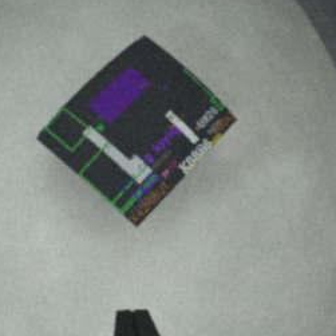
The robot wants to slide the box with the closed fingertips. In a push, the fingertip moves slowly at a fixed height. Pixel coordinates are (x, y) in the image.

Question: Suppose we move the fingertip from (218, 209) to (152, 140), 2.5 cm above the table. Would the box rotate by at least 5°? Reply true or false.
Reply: false
